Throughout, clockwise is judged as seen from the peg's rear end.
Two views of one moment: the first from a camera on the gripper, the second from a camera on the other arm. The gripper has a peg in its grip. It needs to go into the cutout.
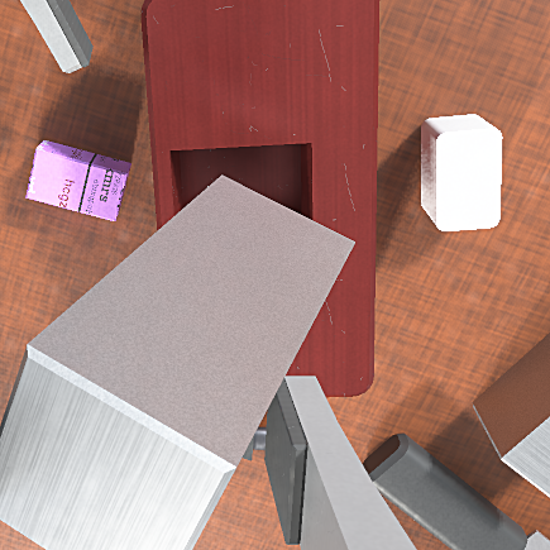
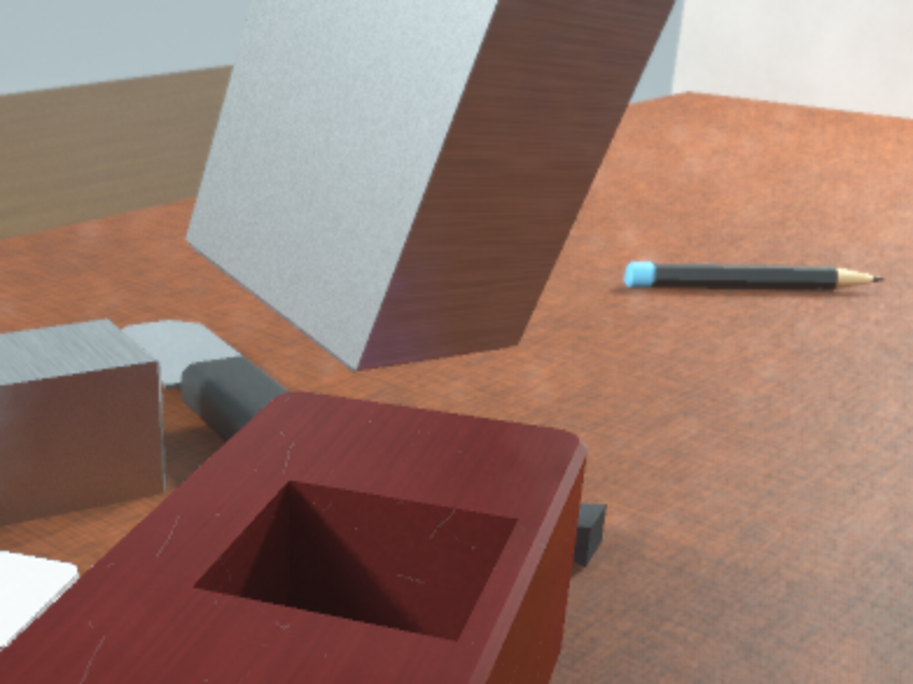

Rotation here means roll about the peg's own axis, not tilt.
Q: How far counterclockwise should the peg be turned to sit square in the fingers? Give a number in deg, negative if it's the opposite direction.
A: 20
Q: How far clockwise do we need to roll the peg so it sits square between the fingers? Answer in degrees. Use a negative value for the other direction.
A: -20
